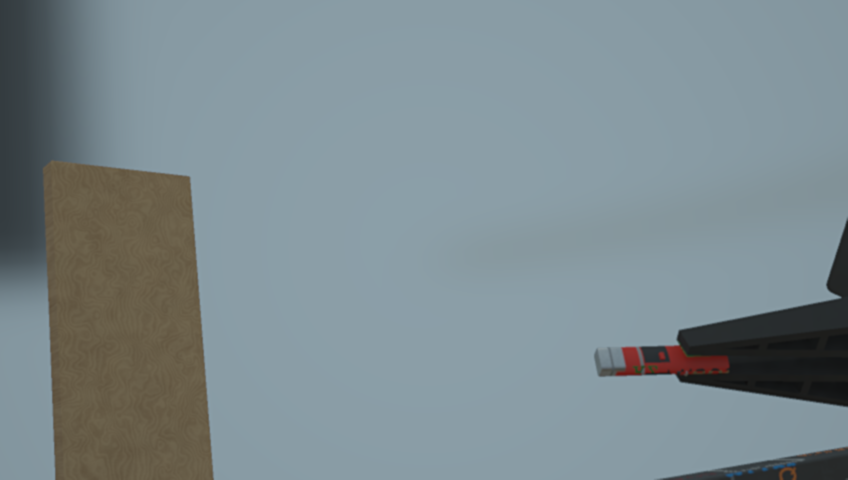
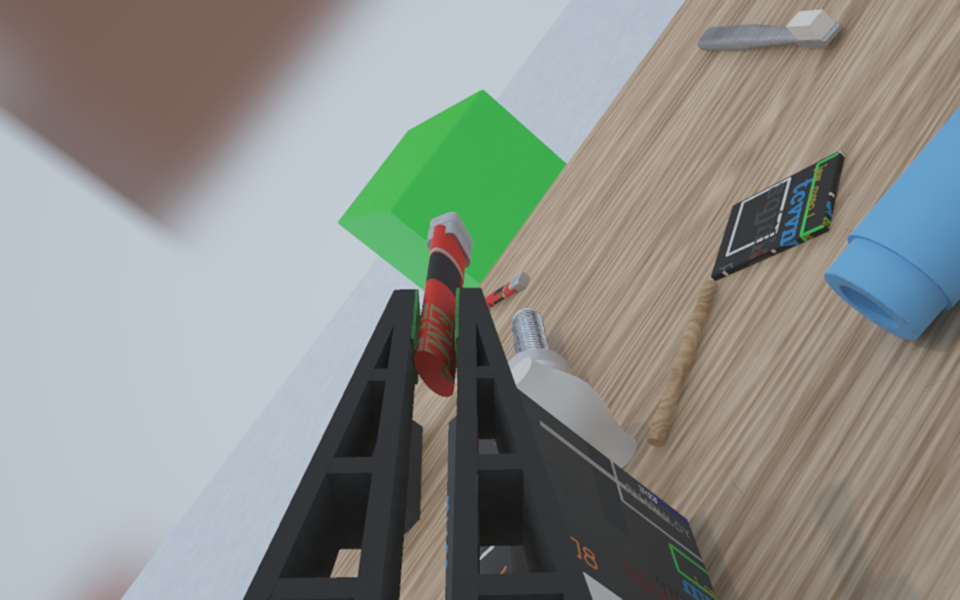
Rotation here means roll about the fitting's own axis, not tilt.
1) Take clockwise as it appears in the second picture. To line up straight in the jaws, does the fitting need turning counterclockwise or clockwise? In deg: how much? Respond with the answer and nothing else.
24° clockwise

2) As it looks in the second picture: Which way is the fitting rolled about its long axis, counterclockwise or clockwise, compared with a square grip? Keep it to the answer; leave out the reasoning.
Counterclockwise

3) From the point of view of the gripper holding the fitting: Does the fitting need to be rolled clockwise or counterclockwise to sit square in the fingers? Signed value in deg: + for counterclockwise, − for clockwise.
-24
